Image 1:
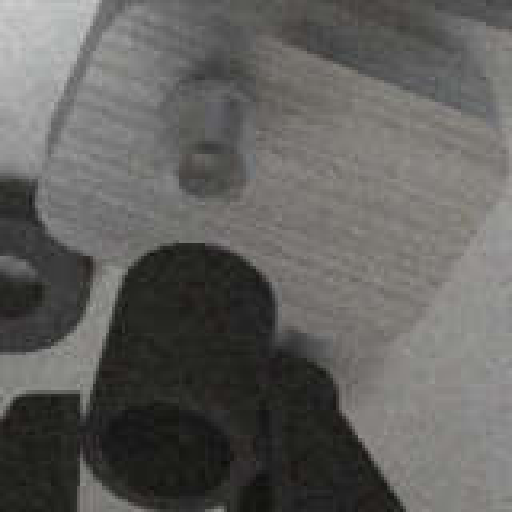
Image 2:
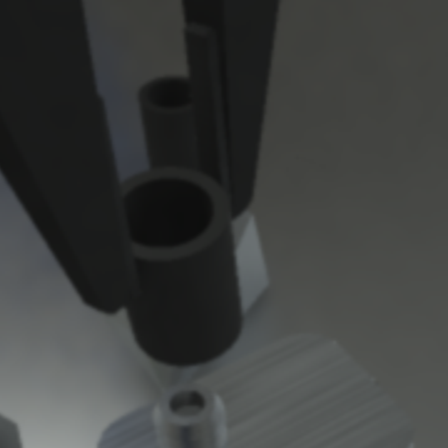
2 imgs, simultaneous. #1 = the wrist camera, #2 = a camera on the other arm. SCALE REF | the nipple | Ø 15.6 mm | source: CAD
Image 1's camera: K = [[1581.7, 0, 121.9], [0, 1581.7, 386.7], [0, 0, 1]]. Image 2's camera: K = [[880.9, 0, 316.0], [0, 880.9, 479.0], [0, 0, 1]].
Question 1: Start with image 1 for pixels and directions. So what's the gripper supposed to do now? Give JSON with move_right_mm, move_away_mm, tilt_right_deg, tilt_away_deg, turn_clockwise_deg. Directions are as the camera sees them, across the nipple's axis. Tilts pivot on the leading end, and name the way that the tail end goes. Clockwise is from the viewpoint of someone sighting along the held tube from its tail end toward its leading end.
{"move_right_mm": 0.2, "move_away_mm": -3.8, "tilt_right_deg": 6, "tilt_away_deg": -3, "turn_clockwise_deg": 0}

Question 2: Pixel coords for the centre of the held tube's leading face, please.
(197, 305)

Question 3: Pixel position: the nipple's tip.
(204, 176)

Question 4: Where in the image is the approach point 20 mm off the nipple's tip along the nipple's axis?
(201, 256)

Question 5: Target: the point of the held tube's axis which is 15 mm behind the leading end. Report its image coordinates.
(181, 381)

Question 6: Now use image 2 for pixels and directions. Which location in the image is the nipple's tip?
(187, 403)

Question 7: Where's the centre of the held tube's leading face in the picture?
(187, 323)

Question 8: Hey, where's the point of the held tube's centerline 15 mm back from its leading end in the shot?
(176, 267)

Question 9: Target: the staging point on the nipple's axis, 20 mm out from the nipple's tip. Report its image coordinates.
(176, 336)

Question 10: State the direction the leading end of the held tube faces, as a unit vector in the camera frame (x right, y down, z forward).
[0.01, 0.50, 0.87]

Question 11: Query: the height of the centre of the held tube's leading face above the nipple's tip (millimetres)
25.7

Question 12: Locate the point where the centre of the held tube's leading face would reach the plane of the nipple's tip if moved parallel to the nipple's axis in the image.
(200, 411)

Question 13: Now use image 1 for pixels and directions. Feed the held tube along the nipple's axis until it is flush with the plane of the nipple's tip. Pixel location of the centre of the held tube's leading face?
(202, 198)
